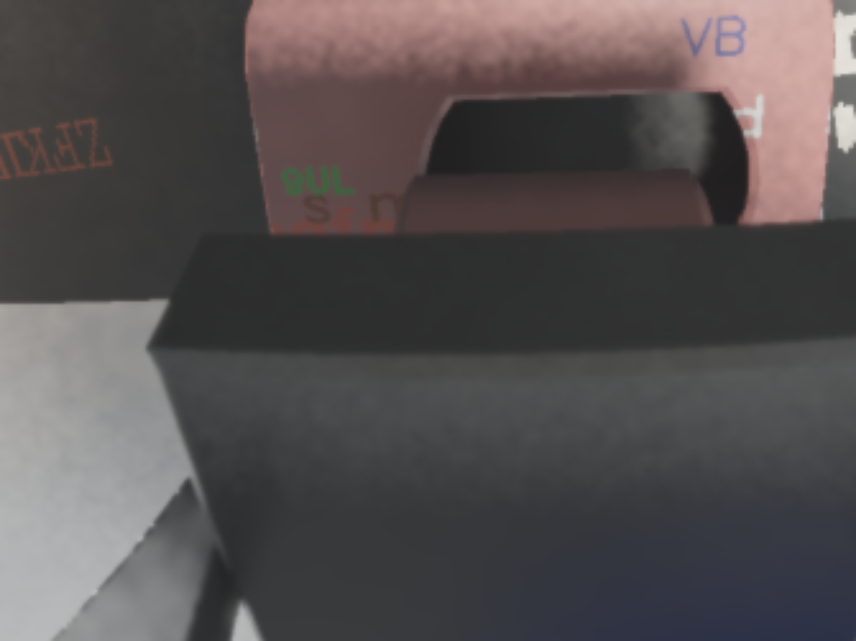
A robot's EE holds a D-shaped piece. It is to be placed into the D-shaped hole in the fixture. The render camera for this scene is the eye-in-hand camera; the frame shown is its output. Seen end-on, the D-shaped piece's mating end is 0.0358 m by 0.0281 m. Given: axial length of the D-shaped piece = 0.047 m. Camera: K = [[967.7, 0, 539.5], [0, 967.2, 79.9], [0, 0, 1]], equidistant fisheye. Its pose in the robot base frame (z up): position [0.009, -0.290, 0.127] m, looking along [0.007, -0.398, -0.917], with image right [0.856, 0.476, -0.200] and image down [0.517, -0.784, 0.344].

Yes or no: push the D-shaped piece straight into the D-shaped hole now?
No. Swing the D-shaped piece's back end 5° towards the camera, pivoting on its leading end. Shift the D-shaped piece 4.8 mm right. Then push it straight in.

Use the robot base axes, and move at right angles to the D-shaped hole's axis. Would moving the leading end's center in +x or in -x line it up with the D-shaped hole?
+x

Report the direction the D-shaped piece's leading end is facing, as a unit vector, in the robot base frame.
[-0.21, -0.03, -0.98]

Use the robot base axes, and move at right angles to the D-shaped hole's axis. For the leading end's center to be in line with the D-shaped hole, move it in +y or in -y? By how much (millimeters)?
+y, 3.8 mm
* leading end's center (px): (554, 251)
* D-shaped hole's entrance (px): (590, 193)
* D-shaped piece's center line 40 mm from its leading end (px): (561, 537)
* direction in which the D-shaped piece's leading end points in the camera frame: [0.00, -0.42, 0.91]
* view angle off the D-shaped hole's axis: 27°
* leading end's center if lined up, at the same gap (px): (596, 236)
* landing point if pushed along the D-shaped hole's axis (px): (551, 206)
